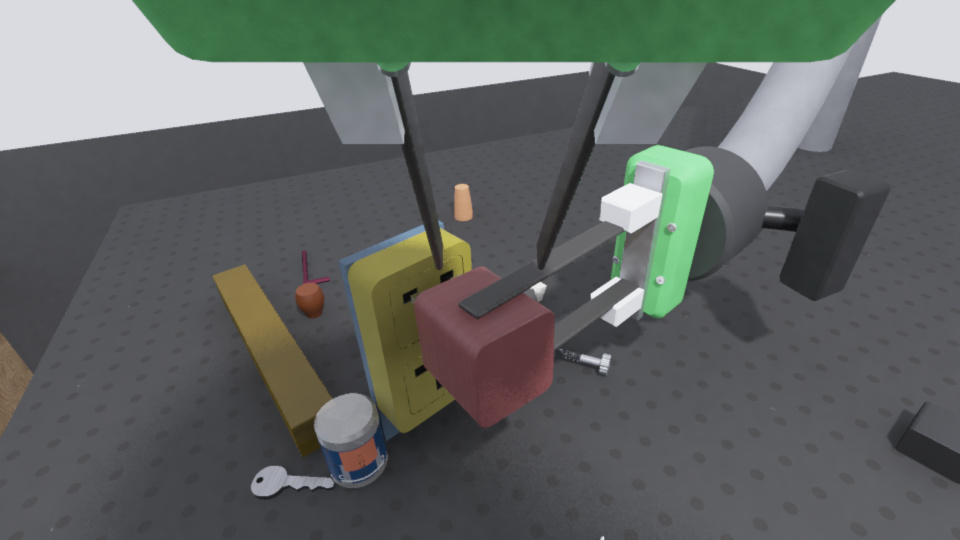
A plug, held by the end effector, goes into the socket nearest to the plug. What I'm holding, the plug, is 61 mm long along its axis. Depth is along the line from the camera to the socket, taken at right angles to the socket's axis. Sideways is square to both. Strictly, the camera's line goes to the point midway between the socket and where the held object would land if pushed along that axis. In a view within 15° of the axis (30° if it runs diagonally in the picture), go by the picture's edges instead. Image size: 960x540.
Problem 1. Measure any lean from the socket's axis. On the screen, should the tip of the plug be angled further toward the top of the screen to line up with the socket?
No
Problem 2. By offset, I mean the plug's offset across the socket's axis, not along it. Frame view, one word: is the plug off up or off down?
up
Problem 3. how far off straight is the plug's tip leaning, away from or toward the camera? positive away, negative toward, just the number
+5°
